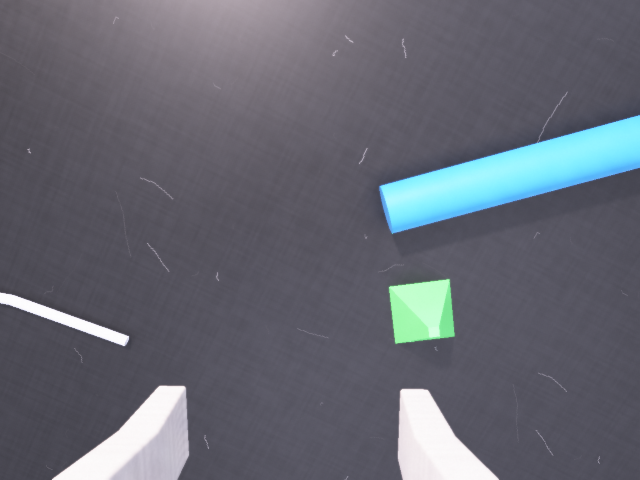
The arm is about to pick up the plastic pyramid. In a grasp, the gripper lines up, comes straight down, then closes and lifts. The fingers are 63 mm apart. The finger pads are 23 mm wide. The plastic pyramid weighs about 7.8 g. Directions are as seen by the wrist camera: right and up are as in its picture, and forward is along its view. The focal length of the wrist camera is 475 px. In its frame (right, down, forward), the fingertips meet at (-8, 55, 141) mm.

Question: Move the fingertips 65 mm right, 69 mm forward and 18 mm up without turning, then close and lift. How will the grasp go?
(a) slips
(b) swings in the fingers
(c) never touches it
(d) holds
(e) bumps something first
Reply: d

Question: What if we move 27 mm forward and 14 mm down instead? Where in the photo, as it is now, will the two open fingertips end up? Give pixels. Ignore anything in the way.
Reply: (208, 431) and (386, 434)

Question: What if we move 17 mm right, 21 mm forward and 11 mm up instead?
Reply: (253, 366) and (438, 368)

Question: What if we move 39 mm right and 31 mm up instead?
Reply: (319, 319) and (532, 322)
